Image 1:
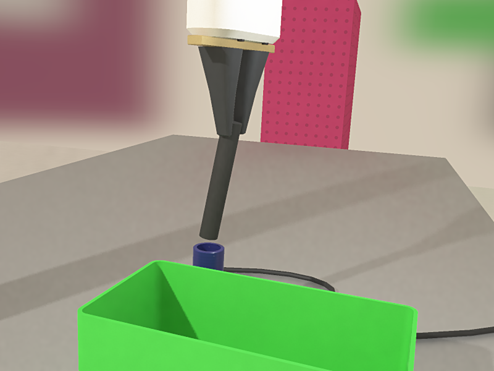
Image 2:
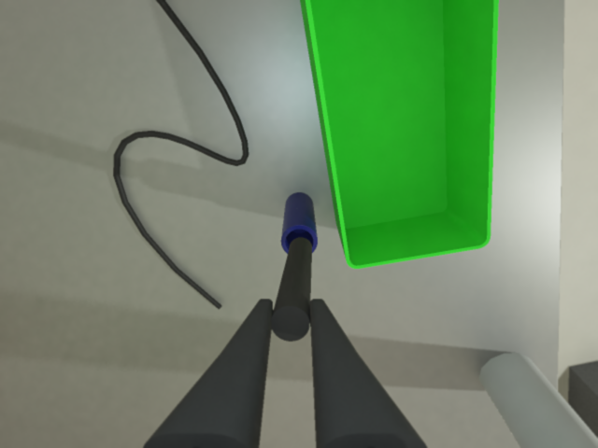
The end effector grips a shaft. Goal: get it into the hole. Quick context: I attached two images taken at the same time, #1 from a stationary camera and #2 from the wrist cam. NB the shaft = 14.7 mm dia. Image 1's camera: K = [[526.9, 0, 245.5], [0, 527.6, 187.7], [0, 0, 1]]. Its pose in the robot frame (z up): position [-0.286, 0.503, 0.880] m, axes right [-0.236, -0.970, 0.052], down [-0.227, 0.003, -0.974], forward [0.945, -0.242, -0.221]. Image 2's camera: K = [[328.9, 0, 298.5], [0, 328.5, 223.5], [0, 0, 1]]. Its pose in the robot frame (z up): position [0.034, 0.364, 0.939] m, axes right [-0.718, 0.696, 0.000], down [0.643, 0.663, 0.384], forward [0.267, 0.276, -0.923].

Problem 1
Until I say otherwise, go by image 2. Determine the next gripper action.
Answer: Tilt the shaft's back end 3° to the right and 9° further from the camera, pivoting on its tip. Then slide it straight in.
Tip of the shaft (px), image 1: (208, 236)
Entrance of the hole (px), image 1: (208, 247)
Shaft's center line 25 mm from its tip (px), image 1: (214, 206)
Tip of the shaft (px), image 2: (300, 248)
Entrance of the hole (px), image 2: (299, 242)
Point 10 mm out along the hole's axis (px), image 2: (299, 248)
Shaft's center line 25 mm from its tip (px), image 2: (298, 262)
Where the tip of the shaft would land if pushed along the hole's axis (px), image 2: (300, 242)
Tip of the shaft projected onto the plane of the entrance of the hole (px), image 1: (208, 247)
